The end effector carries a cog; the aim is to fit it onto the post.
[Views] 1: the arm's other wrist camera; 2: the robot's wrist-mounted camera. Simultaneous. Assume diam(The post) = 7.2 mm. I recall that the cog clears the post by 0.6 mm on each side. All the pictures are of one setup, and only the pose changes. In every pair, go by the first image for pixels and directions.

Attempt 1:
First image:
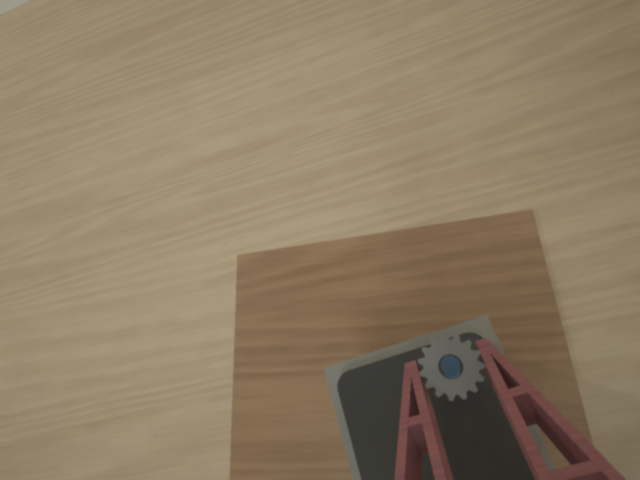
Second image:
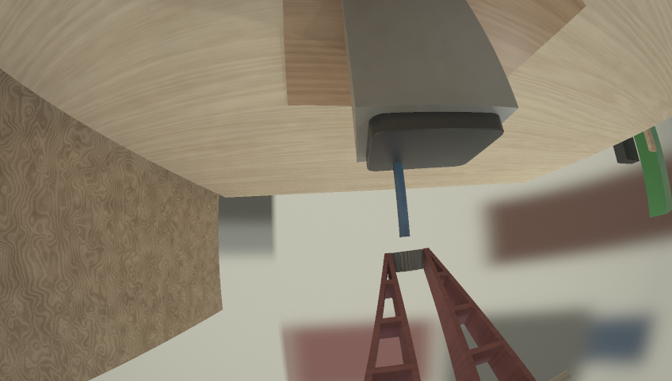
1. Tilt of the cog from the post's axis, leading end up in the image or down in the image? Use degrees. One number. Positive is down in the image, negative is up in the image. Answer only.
-4.6
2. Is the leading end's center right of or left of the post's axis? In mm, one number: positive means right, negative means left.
0.5
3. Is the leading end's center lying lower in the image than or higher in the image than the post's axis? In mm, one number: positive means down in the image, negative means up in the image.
1.4
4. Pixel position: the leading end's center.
(451, 366)
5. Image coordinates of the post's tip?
(450, 365)

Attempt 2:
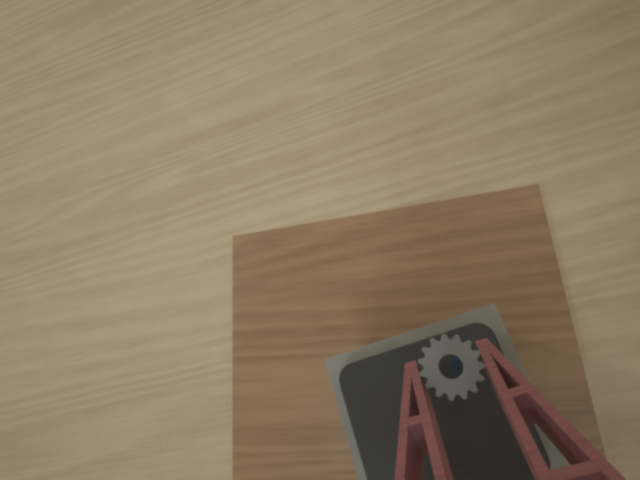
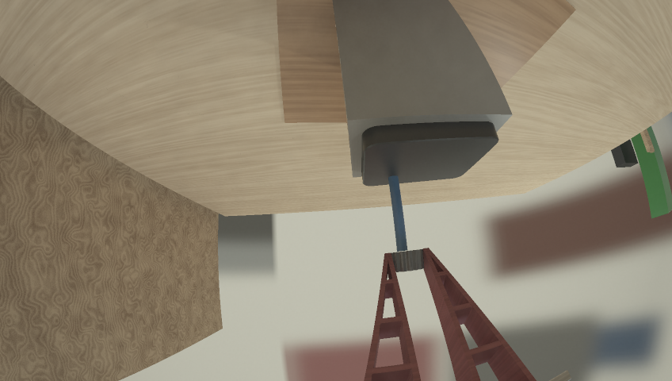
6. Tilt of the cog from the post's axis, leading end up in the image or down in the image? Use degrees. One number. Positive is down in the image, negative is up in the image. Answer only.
0.1
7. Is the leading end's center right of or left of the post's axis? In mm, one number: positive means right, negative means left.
-2.9
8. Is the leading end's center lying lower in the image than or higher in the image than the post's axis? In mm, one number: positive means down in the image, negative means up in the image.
0.2
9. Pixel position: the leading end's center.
(451, 366)
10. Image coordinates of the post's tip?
(459, 366)

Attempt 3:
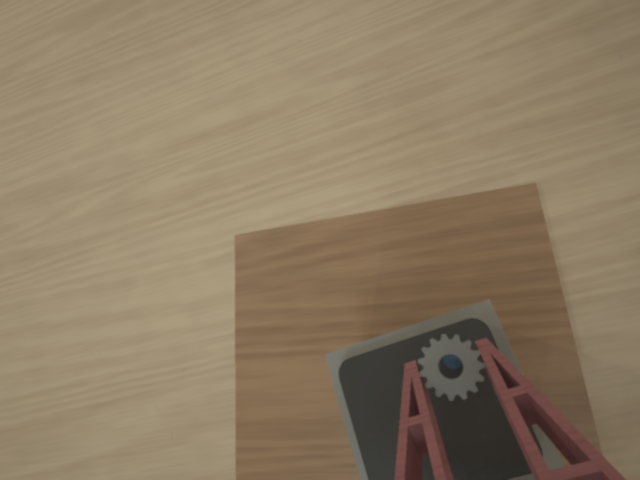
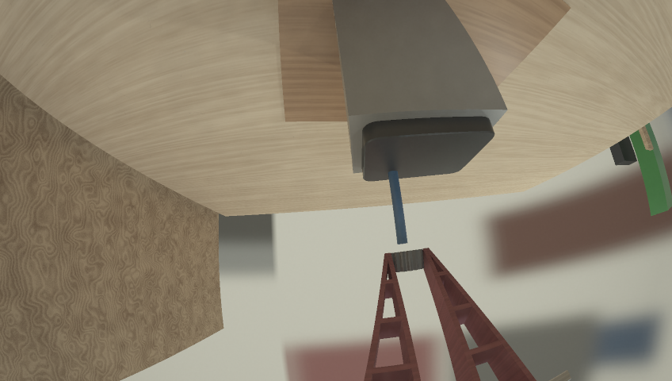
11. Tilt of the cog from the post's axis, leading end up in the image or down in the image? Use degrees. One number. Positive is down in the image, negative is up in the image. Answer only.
0.0
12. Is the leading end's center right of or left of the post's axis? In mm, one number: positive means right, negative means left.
-0.6
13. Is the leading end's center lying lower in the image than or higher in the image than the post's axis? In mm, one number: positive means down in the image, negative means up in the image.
2.8
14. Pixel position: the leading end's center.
(451, 366)
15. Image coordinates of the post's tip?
(452, 359)
